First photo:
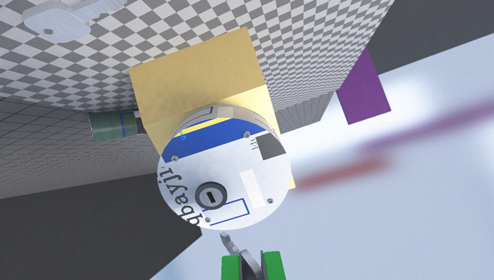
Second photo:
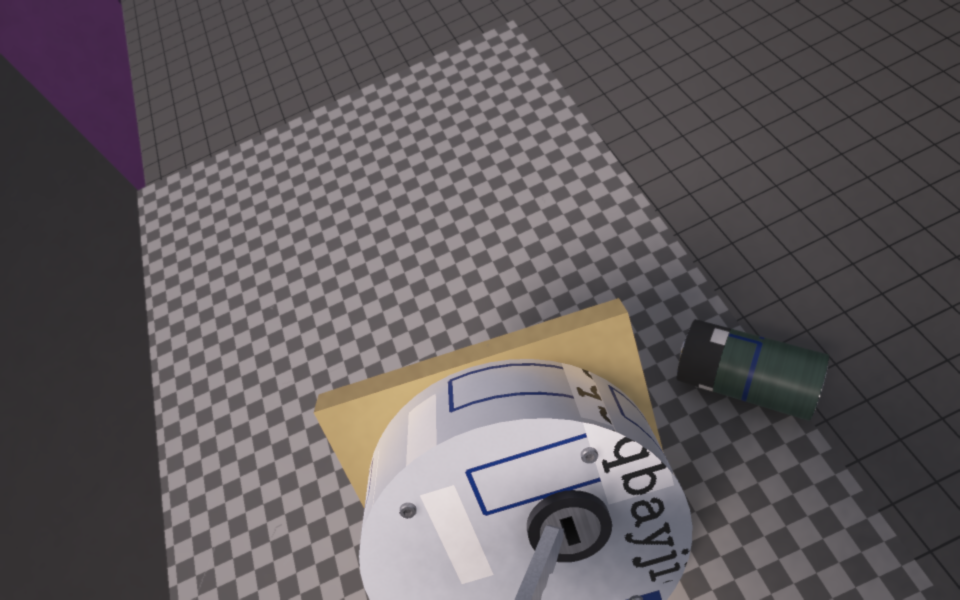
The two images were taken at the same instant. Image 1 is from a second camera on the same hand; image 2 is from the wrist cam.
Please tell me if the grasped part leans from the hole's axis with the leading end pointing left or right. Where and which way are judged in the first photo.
left
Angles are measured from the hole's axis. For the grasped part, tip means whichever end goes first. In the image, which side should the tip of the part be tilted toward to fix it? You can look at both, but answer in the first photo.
Right
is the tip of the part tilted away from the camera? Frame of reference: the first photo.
yes
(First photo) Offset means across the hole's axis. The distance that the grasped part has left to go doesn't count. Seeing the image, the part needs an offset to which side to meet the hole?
The left
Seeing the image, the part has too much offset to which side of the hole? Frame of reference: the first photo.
The right
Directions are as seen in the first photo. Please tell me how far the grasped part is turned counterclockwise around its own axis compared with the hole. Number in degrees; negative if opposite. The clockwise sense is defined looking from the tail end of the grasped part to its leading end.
-15
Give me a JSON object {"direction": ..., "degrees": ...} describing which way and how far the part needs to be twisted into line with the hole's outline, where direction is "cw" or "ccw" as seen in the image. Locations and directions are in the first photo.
{"direction": "ccw", "degrees": 15}
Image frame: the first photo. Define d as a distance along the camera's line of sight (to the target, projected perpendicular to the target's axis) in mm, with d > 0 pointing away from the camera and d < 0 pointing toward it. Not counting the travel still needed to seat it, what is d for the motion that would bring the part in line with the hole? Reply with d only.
-14.5
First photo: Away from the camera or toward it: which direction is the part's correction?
Toward the camera.
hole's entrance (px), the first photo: (211, 197)
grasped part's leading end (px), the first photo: (222, 233)
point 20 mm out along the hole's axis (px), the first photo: (208, 220)
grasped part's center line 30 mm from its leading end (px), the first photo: (248, 270)
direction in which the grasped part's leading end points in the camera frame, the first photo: [-0.52, -0.27, 0.81]
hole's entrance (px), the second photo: (570, 531)
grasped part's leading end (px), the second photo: (557, 531)
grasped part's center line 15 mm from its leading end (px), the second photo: (533, 590)
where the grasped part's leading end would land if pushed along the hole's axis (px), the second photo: (545, 481)
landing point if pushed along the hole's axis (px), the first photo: (222, 215)
